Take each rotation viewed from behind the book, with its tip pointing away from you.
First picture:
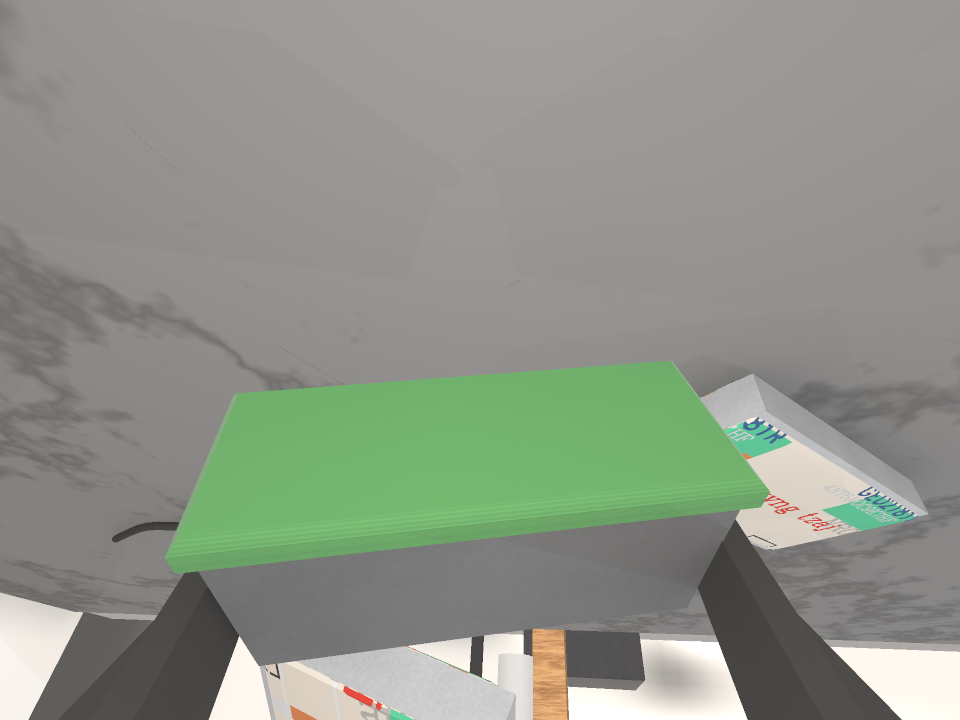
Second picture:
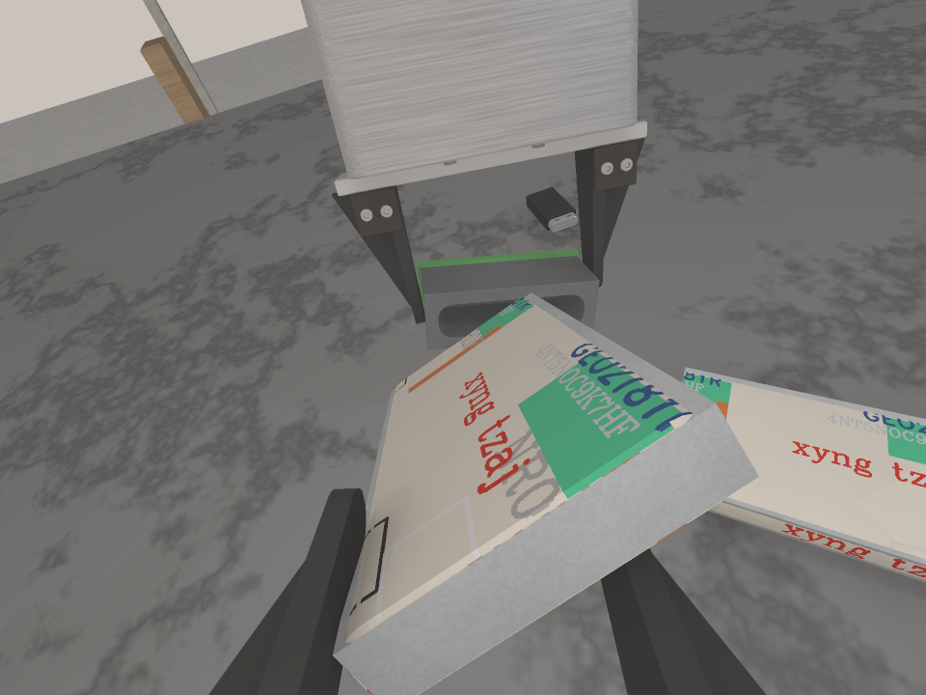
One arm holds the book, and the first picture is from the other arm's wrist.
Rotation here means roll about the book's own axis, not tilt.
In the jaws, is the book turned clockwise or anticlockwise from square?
Anticlockwise
